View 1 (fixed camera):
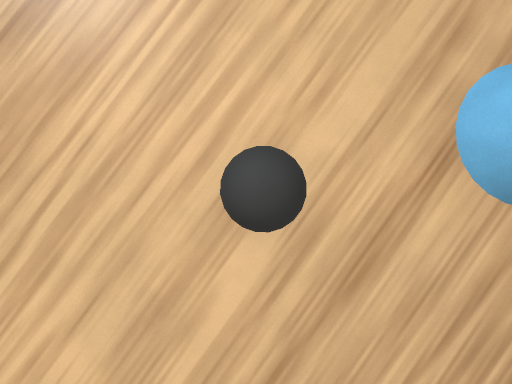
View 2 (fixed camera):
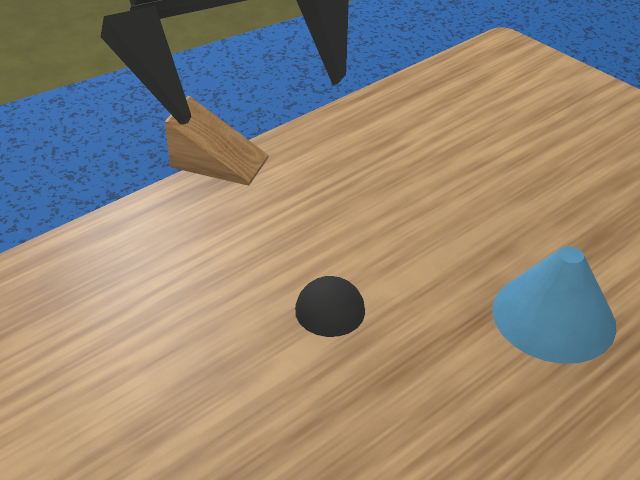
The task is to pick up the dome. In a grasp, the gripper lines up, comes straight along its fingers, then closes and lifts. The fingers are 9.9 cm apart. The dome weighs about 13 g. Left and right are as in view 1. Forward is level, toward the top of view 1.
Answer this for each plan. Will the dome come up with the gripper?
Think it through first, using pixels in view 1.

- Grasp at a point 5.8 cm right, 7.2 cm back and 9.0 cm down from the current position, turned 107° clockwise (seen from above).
Open fingertips: [221, 99] and [305, 290]
Their height above the table: 1.1 cm
Way in: clear.
The fingers overlap it by 1.6 cm from their tips.
Width at the pads: 3.9 cm
Once gripped, the pads press on it about 25° from head-on.
Weight: about 13 g
Center of mass: [263, 187]
The pads can hold that.
Answer: Yes.
